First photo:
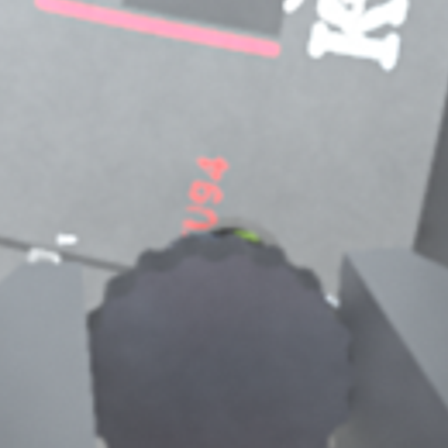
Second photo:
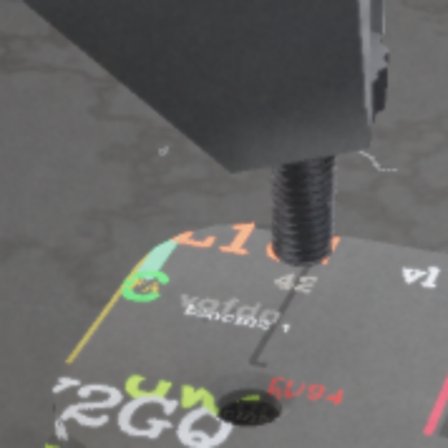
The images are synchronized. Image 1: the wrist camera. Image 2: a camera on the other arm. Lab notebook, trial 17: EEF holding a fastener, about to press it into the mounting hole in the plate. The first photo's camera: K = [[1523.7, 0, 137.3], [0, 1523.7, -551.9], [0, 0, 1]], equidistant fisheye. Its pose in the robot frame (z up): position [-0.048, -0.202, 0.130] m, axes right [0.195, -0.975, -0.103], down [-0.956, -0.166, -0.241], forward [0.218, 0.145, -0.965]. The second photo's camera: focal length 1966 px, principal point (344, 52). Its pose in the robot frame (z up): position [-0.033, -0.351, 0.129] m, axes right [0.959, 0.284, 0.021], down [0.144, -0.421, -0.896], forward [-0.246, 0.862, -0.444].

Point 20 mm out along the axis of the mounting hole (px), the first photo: (214, 358)
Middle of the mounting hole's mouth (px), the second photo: (248, 398)
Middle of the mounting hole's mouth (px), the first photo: (229, 270)
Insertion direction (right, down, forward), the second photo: [-0.02, 0.90, 0.44]
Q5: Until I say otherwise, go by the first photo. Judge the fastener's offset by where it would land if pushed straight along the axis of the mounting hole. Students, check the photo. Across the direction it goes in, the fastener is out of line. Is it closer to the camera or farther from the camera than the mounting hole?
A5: Closer
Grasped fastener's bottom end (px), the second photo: (301, 248)
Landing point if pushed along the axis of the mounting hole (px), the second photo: (299, 394)
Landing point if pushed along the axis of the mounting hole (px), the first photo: (213, 210)
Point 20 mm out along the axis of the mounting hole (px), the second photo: (248, 220)
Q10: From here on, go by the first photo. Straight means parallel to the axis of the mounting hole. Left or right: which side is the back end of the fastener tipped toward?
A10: Right
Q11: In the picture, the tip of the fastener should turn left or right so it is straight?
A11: right
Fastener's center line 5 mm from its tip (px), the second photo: (302, 205)
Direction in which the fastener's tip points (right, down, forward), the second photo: [-0.03, 0.84, 0.54]
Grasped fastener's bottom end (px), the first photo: (198, 272)
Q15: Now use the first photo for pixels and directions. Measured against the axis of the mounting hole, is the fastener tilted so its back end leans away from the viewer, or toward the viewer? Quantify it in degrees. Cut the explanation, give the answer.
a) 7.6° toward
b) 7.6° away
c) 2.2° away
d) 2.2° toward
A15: d
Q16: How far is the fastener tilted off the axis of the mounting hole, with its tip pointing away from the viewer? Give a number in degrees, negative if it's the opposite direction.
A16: +2.2
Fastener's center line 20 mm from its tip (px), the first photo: (215, 371)
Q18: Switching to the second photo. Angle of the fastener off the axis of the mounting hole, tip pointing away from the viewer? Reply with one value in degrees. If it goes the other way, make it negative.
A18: +6.3
